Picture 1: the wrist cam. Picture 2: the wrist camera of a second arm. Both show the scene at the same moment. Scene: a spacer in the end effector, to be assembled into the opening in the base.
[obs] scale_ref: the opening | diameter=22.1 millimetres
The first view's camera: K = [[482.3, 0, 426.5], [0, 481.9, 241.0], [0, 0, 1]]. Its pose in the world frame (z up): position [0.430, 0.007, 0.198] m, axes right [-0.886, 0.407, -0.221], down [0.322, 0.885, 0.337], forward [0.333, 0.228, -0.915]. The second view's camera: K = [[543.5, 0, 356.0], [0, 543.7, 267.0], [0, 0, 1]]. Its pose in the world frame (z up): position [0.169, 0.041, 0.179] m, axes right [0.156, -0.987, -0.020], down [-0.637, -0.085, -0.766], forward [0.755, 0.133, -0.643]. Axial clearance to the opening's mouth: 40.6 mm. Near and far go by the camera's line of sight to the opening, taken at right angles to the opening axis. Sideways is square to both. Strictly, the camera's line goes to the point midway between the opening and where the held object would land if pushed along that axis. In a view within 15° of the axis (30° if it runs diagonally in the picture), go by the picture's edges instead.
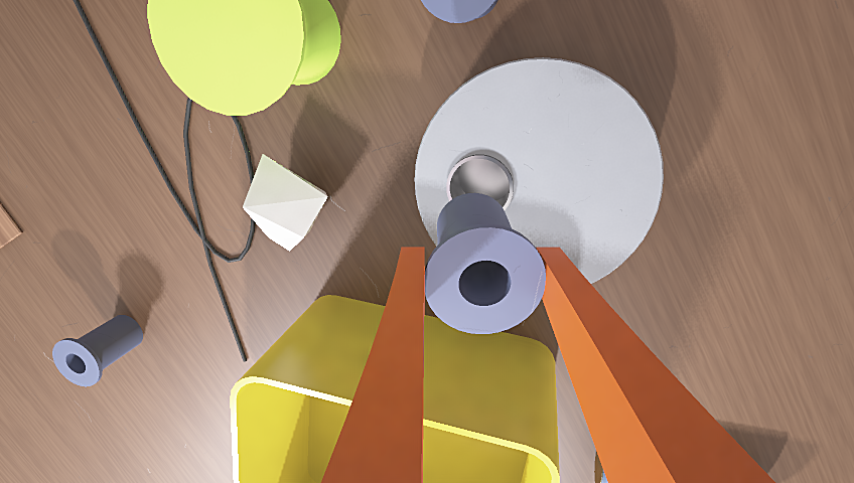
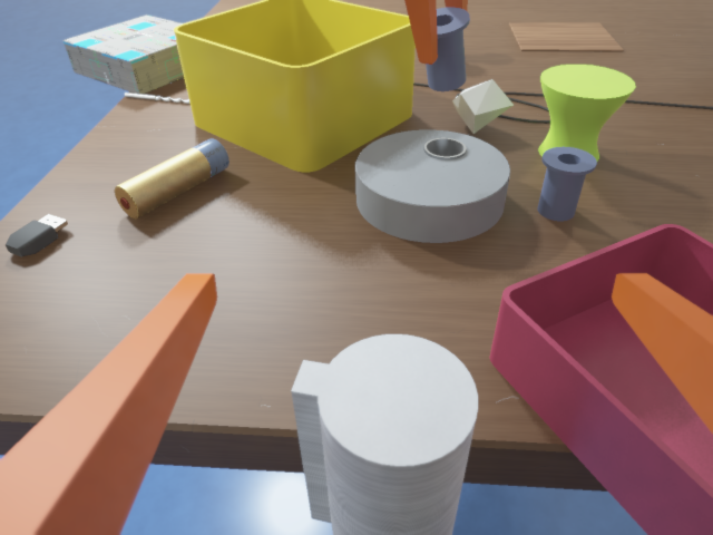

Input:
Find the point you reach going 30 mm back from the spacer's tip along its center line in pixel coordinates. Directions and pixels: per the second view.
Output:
(441, 27)
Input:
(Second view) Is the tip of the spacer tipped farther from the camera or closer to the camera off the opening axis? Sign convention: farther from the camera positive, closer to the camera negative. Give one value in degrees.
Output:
10
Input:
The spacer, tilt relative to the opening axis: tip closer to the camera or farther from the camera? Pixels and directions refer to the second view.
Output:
farther
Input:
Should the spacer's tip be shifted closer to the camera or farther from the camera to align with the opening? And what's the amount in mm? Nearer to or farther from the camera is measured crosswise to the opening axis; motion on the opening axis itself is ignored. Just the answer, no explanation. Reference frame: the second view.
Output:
farther, 2.2 mm
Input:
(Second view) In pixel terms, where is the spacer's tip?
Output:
(447, 81)
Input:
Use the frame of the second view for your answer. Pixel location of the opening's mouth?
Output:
(445, 147)
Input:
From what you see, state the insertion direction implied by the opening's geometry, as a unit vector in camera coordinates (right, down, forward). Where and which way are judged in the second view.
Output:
[0.02, 0.77, 0.64]
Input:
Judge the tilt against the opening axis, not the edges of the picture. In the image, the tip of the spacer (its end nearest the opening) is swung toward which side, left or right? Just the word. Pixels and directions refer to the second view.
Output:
right
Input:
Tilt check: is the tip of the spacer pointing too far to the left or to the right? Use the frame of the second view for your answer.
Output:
right
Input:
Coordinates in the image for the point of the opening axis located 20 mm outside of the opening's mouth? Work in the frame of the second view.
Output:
(448, 115)
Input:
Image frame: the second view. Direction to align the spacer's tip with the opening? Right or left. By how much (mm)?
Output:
right, 2.3 mm
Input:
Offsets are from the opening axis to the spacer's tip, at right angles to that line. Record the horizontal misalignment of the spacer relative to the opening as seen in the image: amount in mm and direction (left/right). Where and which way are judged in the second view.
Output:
2.3 mm left
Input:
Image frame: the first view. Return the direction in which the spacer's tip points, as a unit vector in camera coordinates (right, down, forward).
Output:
[0.00, -0.42, 0.91]
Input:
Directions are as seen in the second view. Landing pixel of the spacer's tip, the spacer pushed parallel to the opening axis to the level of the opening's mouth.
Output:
(441, 148)
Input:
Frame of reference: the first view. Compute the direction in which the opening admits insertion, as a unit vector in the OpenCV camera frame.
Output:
[0.22, -0.34, 0.92]
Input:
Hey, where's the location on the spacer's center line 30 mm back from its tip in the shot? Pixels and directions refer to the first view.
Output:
(483, 276)
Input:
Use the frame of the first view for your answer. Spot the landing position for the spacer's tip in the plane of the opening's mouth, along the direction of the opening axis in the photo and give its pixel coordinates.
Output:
(487, 192)
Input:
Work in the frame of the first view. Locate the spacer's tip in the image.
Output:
(472, 226)
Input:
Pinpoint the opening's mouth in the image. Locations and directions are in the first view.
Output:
(479, 188)
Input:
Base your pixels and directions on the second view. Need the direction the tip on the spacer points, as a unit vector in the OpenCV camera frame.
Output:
[0.21, 0.65, 0.73]
